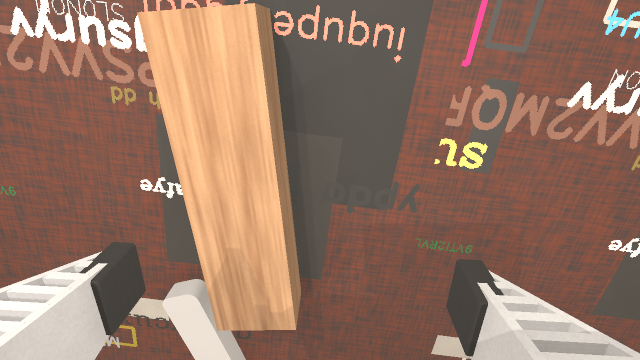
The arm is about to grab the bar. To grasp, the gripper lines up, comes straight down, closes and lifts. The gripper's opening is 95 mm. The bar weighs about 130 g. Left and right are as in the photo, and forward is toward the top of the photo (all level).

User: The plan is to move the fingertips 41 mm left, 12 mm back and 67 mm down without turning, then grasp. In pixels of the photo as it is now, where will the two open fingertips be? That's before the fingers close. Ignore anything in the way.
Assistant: [136, 201] and [322, 209]

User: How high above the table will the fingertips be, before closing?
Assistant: 18 mm

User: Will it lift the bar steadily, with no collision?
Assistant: Yes.

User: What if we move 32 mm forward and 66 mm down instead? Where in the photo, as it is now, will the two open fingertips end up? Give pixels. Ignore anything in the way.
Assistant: [204, 118] and [415, 125]

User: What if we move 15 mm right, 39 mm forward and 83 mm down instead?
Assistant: [244, 95] and [440, 102]

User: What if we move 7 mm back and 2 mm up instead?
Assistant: [143, 289] and [450, 306]

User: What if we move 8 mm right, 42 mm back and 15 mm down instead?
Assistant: [203, 330] and [442, 344]
